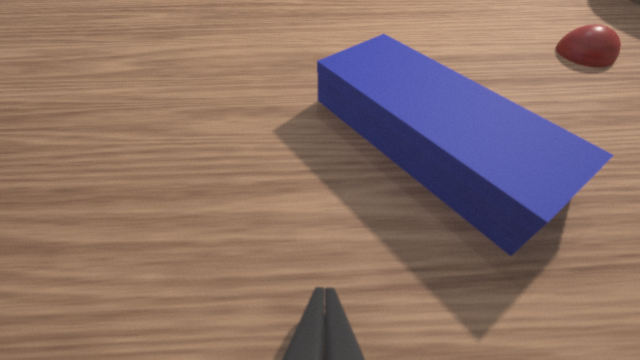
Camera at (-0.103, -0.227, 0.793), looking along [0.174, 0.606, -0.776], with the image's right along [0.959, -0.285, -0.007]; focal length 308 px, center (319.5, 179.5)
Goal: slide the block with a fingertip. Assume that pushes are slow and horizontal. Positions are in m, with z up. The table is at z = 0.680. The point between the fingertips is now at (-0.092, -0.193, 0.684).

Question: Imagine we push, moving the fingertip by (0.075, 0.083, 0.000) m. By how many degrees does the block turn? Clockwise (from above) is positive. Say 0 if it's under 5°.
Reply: 22

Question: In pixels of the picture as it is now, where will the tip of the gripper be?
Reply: (409, 112)

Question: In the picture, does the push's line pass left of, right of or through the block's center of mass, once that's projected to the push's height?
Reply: Left of it

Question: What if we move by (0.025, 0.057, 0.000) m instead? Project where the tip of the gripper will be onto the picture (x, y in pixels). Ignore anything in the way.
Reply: (340, 165)

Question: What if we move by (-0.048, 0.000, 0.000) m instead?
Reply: (181, 342)
